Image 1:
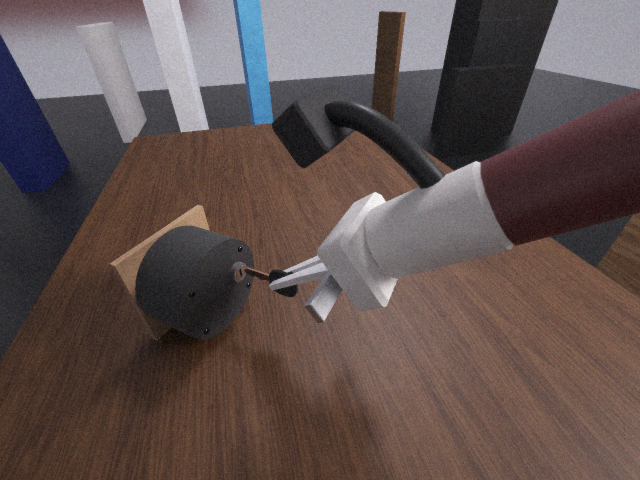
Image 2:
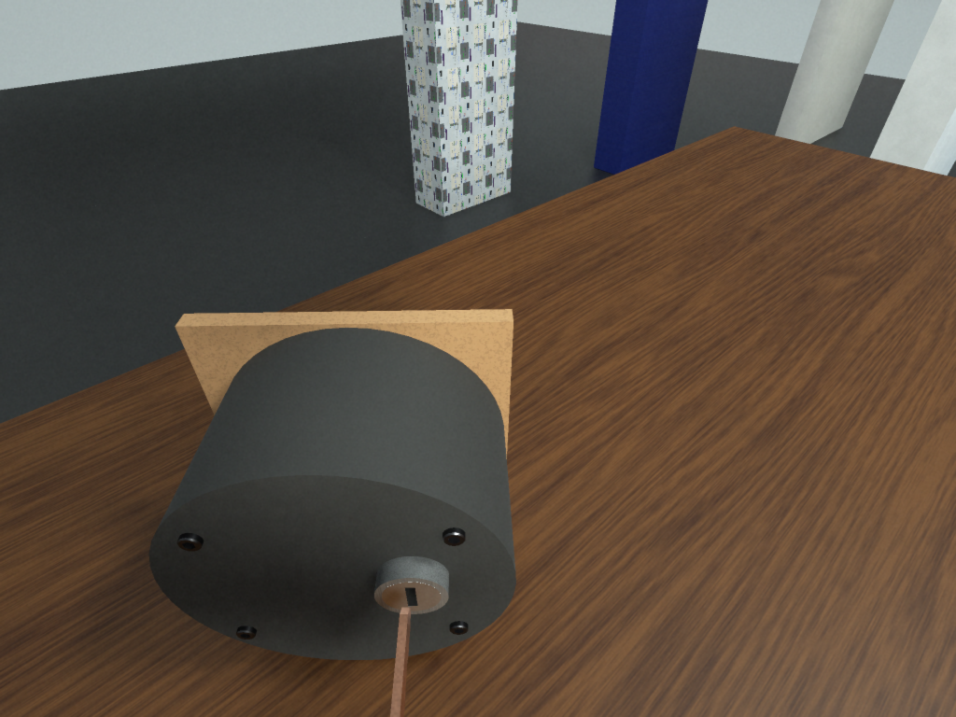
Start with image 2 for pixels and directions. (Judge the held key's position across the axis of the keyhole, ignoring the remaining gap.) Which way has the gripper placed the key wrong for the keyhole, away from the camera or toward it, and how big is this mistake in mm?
Toward the camera, 5.7 mm.
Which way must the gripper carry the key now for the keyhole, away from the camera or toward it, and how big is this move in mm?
Away from the camera, 5.7 mm.
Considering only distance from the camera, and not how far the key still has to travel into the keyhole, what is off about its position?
It is too close to the camera
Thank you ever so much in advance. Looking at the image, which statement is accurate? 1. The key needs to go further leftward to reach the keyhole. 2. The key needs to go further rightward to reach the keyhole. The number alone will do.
2
